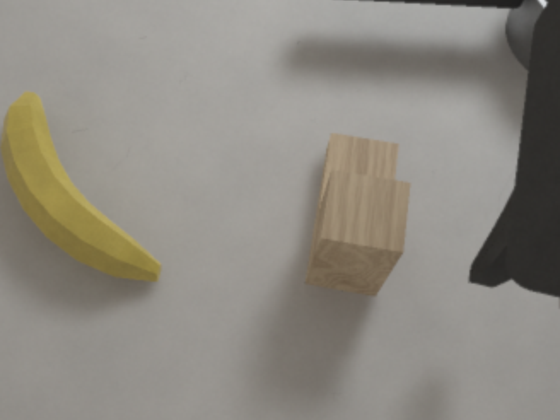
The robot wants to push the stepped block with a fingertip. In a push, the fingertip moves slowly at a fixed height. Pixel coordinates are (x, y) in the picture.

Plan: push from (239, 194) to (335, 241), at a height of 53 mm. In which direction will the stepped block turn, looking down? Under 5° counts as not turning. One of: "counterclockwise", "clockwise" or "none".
counterclockwise
